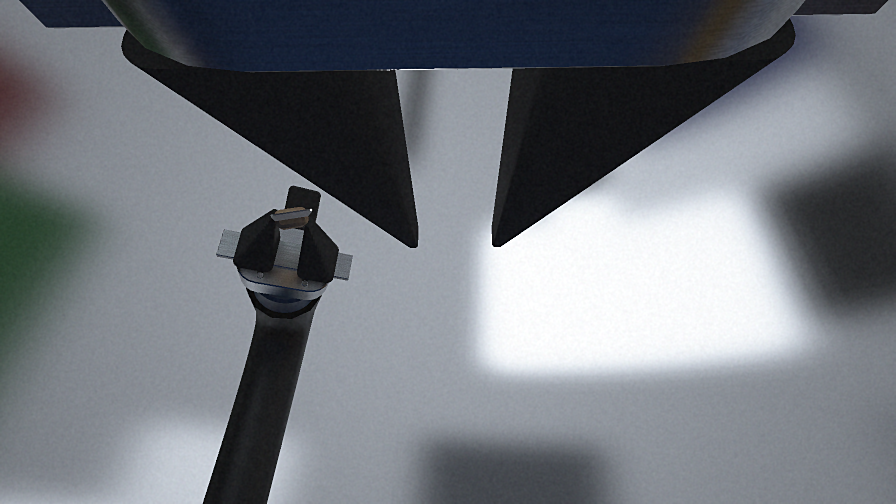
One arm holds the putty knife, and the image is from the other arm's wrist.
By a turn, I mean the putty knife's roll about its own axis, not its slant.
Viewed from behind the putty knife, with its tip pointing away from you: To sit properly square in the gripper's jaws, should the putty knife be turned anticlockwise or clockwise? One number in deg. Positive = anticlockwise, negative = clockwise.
23
